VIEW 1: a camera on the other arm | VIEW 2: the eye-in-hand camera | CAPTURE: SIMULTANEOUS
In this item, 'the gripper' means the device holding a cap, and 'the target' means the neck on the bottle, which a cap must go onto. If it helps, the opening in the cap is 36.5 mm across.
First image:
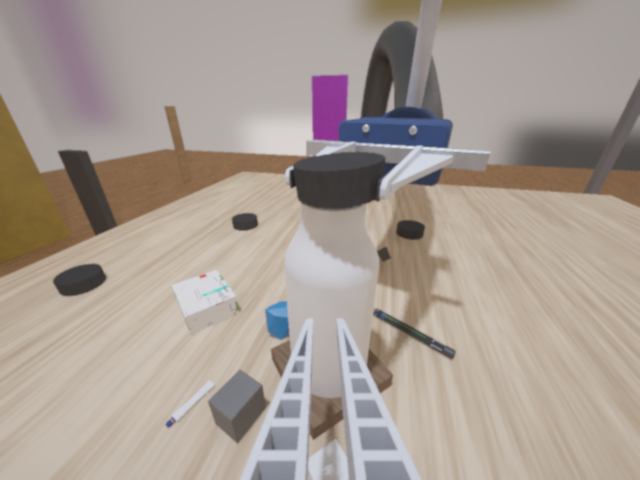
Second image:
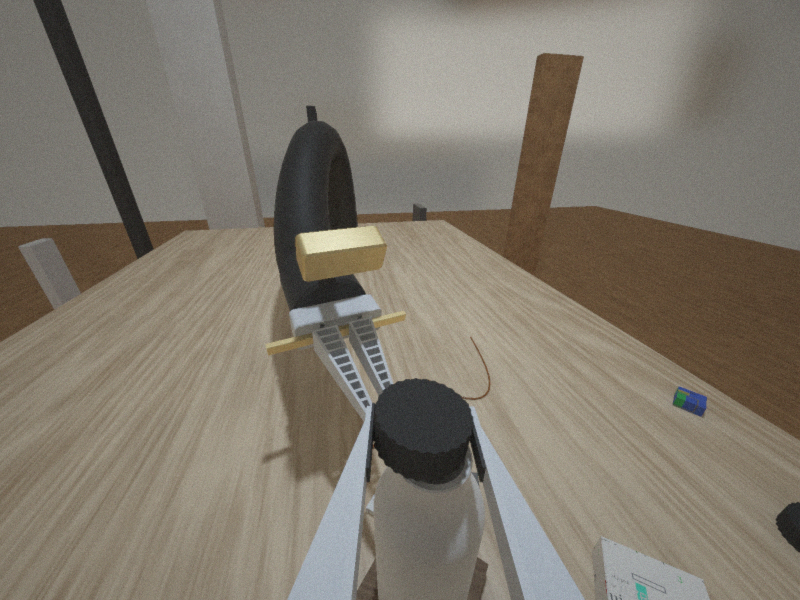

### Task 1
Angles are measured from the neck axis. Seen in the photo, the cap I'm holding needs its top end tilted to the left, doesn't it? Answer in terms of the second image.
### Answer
Yes
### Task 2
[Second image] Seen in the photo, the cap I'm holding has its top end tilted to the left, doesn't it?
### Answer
No
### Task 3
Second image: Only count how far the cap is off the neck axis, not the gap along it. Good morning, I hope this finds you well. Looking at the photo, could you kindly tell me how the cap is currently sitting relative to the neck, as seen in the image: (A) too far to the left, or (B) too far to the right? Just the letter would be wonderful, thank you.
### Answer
A
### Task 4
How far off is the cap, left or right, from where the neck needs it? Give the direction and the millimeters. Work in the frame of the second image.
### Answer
6.3 mm left
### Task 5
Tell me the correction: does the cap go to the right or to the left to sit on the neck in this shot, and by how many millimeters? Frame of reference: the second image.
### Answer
To the right, 6.3 millimeters
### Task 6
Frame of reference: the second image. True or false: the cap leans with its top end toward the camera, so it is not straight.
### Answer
False
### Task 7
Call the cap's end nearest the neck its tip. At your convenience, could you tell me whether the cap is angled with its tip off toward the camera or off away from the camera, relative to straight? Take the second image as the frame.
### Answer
Toward
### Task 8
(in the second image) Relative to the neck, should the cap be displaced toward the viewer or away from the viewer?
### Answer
Toward the viewer
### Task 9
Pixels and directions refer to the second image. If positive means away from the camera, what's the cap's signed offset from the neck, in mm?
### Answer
+3.5 mm
